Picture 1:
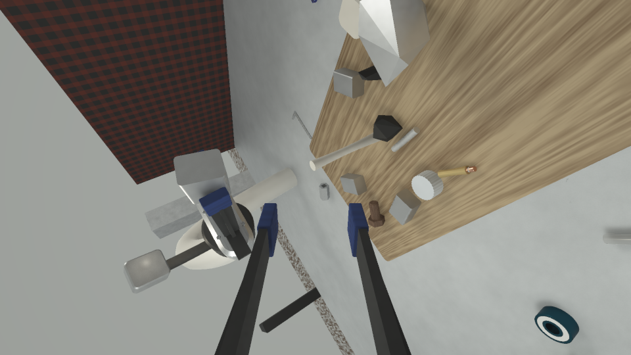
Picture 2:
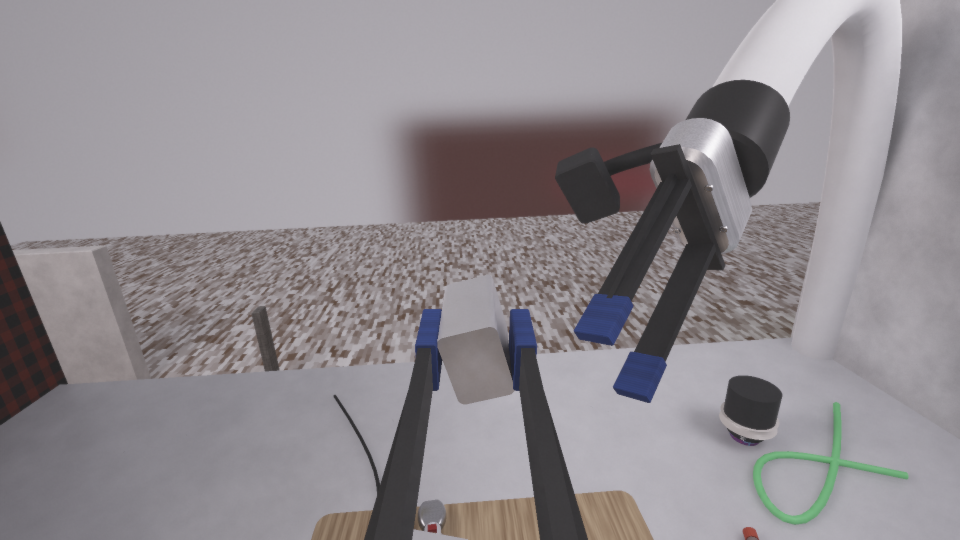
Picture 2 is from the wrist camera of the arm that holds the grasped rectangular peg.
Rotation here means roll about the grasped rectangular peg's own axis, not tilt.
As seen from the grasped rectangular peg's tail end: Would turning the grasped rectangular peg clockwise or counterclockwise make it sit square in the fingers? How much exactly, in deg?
clockwise, 15.7°
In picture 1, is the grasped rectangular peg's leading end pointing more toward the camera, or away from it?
toward
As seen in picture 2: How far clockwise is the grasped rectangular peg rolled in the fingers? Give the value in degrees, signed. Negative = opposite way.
-15.7
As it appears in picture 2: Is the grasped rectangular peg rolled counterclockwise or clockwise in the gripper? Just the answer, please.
counterclockwise
